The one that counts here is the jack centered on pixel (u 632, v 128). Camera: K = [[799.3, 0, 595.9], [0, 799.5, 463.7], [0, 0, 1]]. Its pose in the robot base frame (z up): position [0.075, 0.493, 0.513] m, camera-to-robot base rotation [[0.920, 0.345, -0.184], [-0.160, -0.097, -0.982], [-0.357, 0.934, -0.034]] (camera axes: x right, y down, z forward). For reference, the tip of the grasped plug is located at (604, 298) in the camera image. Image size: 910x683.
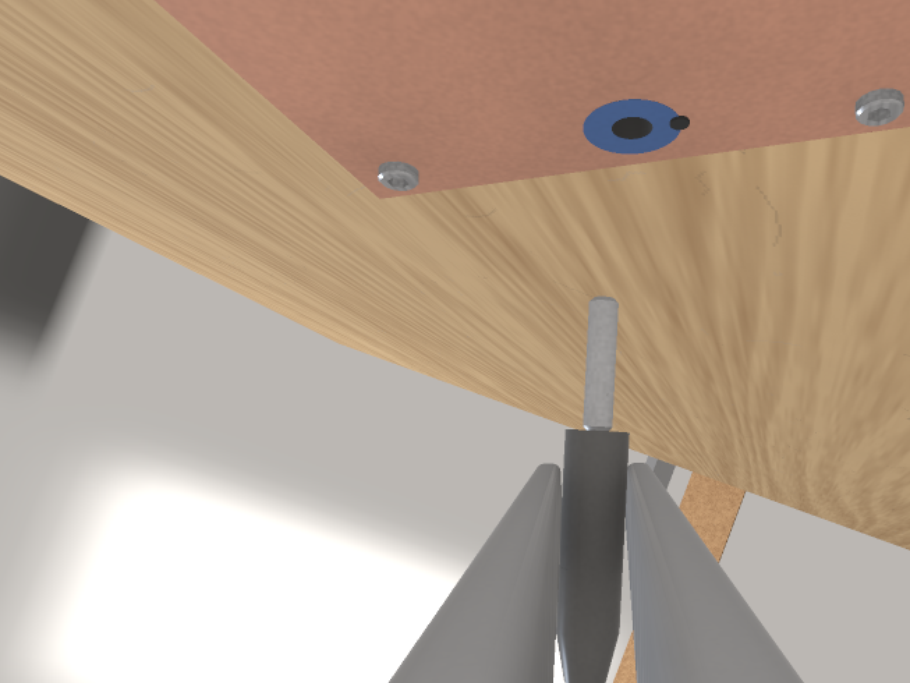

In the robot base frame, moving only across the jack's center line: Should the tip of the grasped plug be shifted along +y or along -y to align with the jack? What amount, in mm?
26.4 mm +y

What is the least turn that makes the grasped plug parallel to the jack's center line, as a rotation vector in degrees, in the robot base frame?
[-7, 5, 3]

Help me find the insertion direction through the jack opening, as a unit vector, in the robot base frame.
[-0.37, -0.04, -0.93]

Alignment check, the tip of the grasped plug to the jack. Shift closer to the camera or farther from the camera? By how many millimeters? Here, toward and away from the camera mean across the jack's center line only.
27.1 mm closer

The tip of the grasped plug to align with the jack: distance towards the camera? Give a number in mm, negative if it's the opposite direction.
27.1

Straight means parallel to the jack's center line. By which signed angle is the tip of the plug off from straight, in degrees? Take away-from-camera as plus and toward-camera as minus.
-8°

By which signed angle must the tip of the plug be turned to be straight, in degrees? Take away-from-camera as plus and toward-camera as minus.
+8°
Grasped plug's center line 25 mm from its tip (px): (594, 482)
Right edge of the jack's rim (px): (652, 127)
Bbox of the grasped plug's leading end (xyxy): [593, 296, 614, 300]
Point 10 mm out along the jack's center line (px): (633, 220)
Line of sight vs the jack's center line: 59°
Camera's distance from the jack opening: 8.9 cm
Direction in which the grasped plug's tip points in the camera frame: [0.05, -1.00, -0.01]
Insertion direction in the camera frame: [-0.01, -0.99, 0.14]
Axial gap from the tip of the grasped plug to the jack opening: 8.5 mm
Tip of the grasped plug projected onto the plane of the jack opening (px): (603, 238)
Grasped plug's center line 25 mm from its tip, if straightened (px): (605, 482)
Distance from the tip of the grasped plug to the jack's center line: 27.3 mm
